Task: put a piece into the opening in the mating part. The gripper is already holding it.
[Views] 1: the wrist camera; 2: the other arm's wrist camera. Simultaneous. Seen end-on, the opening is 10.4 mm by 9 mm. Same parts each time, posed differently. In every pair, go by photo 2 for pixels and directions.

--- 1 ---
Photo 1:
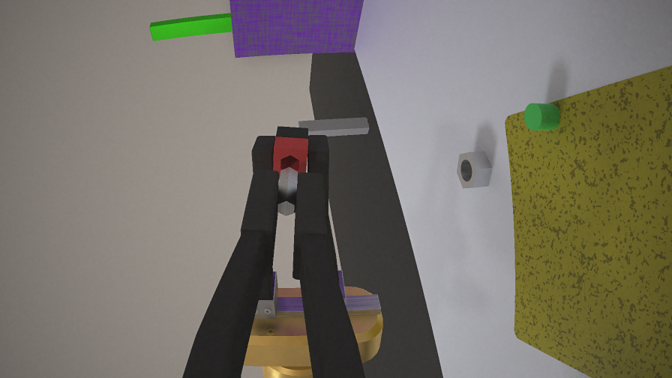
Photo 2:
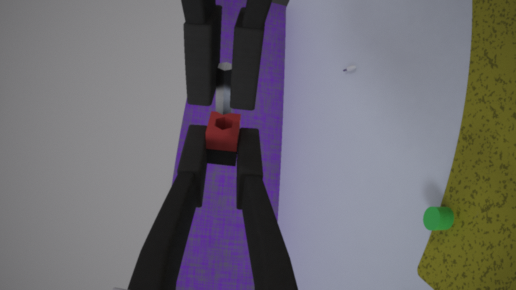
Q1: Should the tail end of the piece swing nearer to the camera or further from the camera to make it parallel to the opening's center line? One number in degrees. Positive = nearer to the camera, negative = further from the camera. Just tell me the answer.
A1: 0

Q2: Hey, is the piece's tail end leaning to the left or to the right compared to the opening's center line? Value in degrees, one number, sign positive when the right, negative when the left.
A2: 0

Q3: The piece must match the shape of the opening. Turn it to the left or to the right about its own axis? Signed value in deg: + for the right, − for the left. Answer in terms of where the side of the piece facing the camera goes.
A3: 0

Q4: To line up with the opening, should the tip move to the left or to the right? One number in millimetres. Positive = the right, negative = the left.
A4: 0.0

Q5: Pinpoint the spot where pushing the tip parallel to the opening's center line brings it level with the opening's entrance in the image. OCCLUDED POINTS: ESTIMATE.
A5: (223, 123)

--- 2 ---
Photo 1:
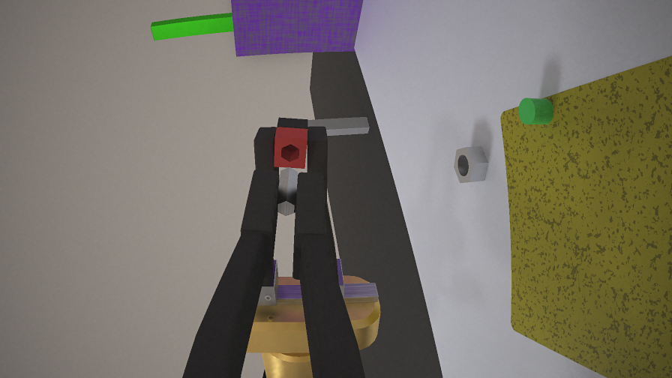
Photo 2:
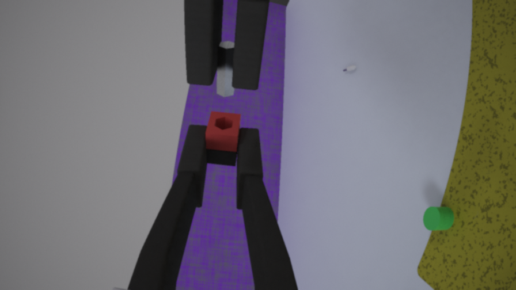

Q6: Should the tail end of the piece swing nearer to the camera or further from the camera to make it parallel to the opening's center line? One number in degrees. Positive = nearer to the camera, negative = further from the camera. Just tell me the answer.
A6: 0

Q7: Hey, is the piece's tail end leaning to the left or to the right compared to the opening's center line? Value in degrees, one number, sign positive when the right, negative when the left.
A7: 0

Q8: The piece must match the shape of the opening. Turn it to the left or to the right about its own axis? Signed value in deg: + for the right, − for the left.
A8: 0

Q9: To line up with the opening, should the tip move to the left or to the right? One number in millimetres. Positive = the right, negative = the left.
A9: -0.4

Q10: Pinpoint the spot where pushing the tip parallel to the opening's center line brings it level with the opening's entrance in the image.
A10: (224, 123)

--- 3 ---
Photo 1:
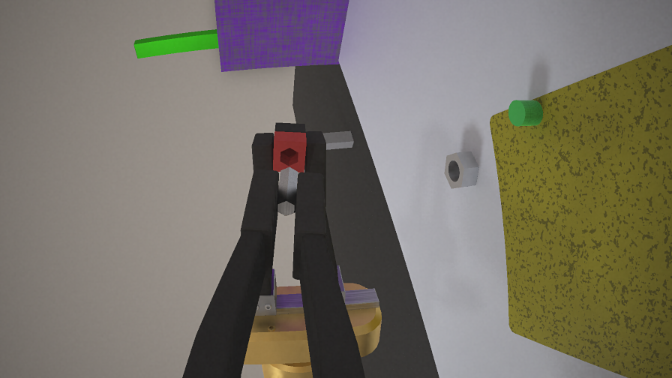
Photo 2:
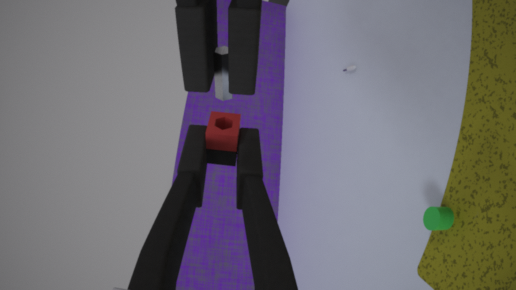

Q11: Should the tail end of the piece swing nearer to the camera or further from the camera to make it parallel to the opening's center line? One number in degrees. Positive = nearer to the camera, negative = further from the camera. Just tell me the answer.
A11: -2

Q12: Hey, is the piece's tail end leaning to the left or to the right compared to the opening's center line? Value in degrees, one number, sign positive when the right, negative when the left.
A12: -3

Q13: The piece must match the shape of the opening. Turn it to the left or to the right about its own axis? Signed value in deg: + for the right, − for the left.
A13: 0

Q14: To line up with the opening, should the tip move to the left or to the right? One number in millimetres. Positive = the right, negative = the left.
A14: 0.1

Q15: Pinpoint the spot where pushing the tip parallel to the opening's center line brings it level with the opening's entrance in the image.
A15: (223, 123)

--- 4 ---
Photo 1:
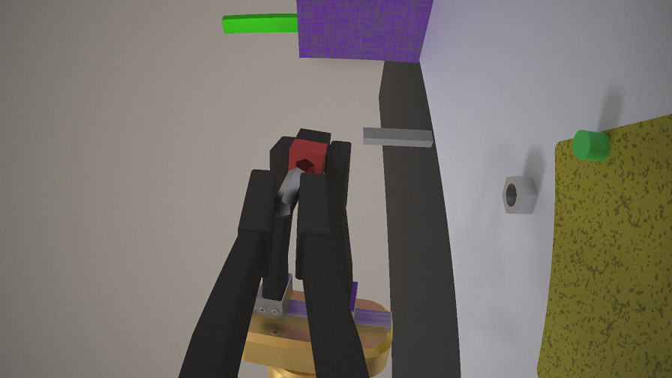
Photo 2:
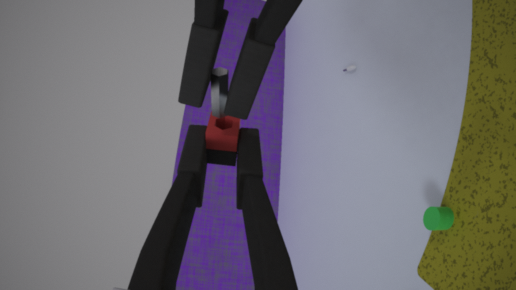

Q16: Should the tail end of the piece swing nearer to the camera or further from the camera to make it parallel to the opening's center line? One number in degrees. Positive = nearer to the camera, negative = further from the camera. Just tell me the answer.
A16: -2

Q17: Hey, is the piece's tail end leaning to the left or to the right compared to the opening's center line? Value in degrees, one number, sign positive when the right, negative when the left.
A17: -2

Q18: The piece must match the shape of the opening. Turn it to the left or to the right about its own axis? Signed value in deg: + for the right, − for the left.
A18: -5

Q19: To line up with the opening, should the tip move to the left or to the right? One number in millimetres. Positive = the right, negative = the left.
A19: 1.9

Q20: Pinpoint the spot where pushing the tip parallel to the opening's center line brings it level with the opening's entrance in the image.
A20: (220, 122)

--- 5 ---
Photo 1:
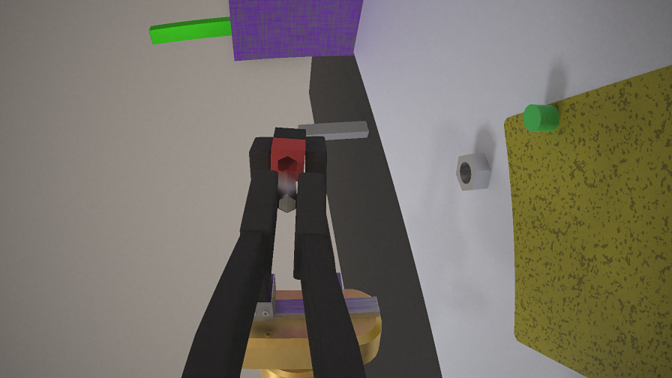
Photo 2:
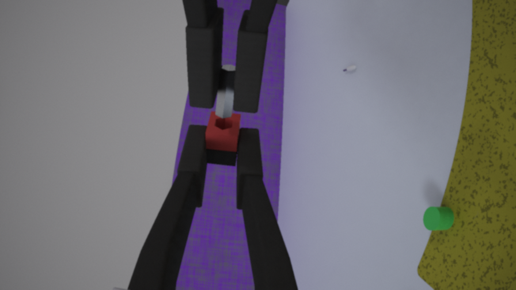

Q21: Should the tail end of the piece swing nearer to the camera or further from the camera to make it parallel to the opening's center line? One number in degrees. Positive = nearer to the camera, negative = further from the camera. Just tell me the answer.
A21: 8

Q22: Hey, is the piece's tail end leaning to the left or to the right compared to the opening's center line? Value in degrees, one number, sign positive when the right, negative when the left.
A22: 4

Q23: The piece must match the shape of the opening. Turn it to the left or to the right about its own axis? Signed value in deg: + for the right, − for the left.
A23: 0

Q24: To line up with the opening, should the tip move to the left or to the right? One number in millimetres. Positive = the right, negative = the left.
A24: 0.2

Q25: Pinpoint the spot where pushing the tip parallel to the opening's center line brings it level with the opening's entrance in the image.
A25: (223, 125)
